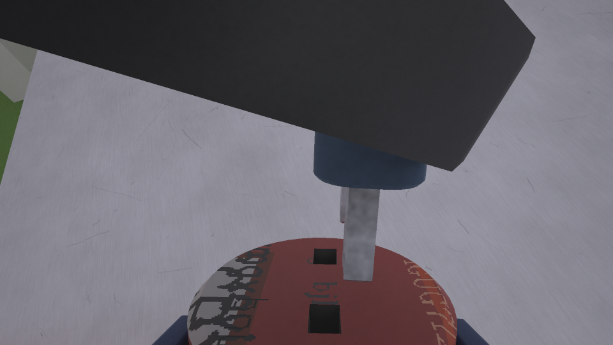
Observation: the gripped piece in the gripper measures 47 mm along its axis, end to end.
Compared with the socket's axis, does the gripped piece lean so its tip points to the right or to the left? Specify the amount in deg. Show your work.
Tip at (352, 241)
10 mm back along its center line: (355, 187)
If it were straight, that would be at (353, 187)
The difference has a component of 2.4 px to the right
At about 5.86 px/mm, that's 2.4 / 5.86 = 0.4 mm
Its back end leans asin(0.4 / 10) = 2° that way, so its tip points to the left
So: Left, 2°
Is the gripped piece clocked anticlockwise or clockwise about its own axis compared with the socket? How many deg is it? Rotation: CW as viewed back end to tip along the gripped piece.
Clockwise, 1°
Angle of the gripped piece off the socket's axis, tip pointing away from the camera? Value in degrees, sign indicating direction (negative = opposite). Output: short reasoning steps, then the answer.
Tip at (352, 241)
10 mm back along its center line: (355, 187)
If it were straight, that would be at (353, 187)
The difference has a component of 0.1 px further from the camera
At about 1.61 px/mm, that's 0.1 / 1.61 = 0.1 mm
Its back end leans asin(0.1 / 10) = 1° that way, so its tip points nearer to the camera
So: -1
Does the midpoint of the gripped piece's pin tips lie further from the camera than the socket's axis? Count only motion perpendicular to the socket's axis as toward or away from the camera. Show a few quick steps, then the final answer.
Tip at (352, 241), socket at (324, 282)
Gap along the axis ≈ 10.3 mm
Pushed straight in, it lands at (350, 292)
Its miss has a component of 9.2 px nearer to the camera
Scale that way ≈ 2.88 px/mm
Offset = 9.2 / 2.88 = 3.2 mm
So: No
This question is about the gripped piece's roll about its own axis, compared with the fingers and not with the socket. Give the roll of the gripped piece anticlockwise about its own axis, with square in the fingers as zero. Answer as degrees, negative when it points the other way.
-17
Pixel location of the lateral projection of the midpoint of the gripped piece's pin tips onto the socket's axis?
(325, 233)
